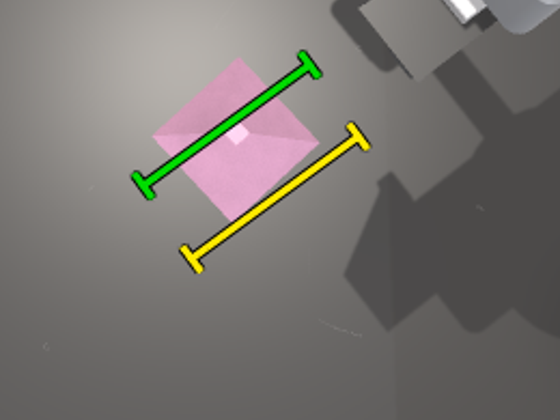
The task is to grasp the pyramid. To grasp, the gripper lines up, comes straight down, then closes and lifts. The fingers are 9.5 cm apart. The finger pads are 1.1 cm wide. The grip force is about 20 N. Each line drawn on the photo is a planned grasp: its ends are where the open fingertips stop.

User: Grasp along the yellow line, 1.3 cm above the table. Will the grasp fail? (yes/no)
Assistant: yes
